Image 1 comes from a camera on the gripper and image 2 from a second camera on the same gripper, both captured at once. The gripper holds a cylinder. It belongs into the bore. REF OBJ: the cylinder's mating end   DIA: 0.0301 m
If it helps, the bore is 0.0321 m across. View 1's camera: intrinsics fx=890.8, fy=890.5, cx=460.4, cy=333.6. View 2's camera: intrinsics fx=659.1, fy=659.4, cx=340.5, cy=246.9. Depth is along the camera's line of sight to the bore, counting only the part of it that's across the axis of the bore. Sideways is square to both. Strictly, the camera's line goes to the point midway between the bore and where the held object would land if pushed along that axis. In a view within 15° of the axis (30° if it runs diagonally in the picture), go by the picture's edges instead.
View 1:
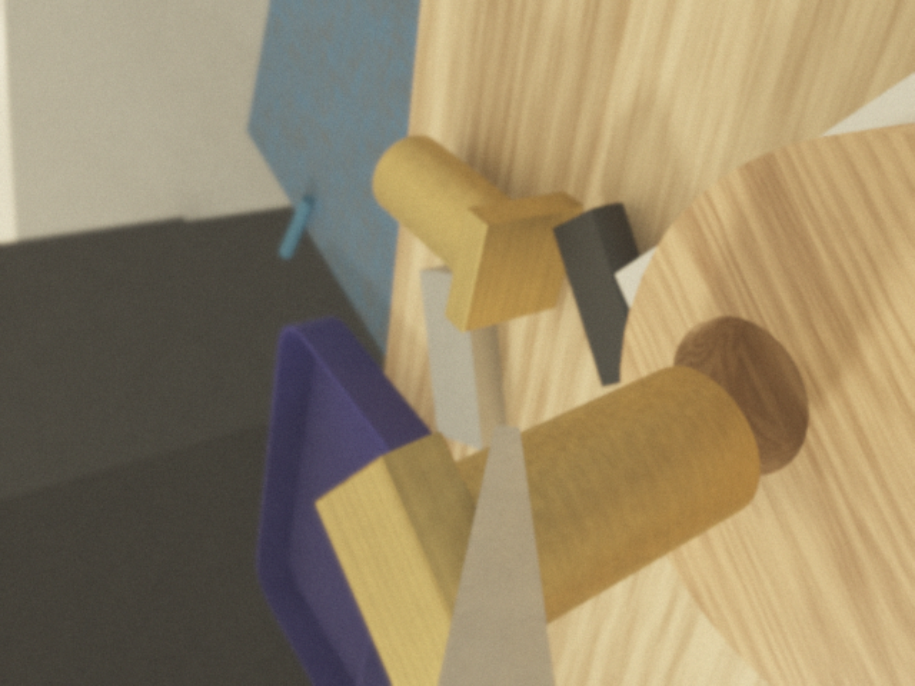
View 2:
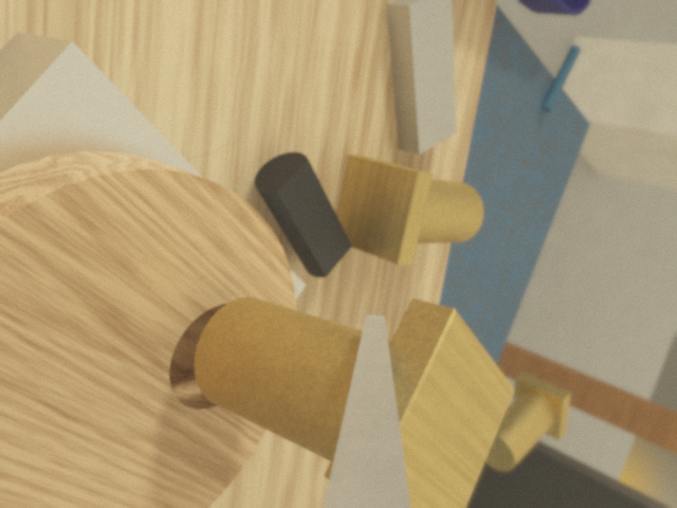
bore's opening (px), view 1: (735, 396)
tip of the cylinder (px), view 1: (695, 440)
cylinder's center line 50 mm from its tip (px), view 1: (480, 551)
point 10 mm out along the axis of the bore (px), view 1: (701, 409)
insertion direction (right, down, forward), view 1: [0.81, -0.21, 0.55]
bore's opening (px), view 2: (218, 356)
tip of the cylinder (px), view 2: (240, 351)
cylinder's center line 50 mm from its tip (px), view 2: (387, 410)
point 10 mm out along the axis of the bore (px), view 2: (240, 370)
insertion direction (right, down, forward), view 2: [-0.72, -0.28, 0.64]
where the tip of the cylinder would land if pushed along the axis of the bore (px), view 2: (216, 337)
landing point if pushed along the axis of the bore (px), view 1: (731, 425)
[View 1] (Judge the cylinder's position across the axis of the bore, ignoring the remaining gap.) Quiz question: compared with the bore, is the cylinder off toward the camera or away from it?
Away from it
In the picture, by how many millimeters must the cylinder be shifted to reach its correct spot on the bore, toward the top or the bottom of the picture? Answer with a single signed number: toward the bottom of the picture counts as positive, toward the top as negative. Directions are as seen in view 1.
-5 mm
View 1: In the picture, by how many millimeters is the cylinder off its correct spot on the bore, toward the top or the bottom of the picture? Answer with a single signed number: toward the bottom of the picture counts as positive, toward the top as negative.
+5 mm
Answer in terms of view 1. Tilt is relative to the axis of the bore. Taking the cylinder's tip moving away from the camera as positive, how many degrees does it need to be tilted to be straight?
6.2°
